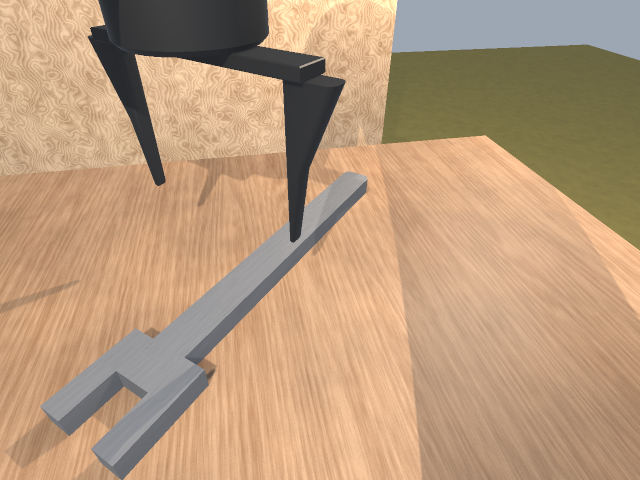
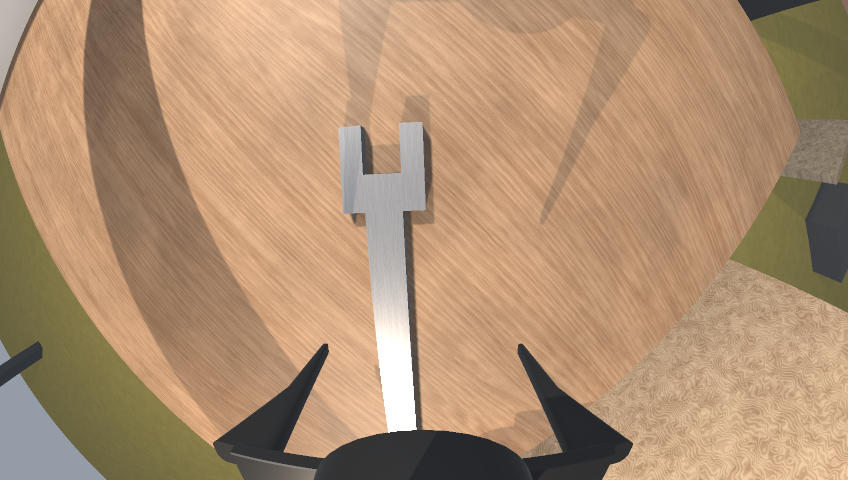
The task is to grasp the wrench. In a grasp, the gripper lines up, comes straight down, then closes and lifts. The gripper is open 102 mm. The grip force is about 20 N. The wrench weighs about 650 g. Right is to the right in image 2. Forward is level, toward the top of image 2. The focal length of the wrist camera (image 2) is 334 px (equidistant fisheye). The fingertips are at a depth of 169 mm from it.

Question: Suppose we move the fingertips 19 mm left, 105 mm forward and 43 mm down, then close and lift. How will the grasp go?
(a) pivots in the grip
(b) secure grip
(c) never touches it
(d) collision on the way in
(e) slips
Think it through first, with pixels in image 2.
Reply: Open fingertips: [306, 151] and [478, 148]
Their height above the table: 6 mm
Way in: clear.
The fingers overlap it by 6 mm from their tips.
Width at the pads: 48 mm
Once gripped, the pads press on it head-on.
Weight: about 650 g
Center of mass: [392, 316], 105 mm horizontally from the middle of where it's gripped
That's more twist than the pads can resist.
Answer: a

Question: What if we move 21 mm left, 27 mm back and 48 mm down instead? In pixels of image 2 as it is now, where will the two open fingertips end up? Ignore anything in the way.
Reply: [321, 343] and [466, 346]

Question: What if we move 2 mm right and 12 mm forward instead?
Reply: [329, 328] and [523, 328]
